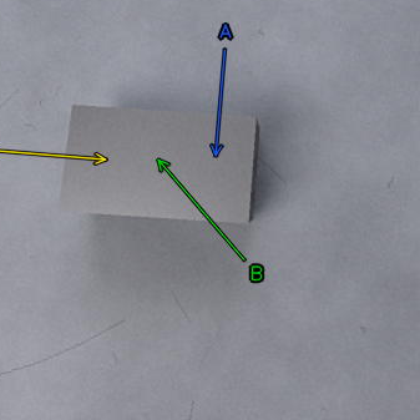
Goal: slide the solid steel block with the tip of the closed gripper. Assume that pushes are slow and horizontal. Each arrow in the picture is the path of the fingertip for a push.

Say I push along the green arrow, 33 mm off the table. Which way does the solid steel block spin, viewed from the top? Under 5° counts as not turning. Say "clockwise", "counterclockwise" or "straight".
counterclockwise
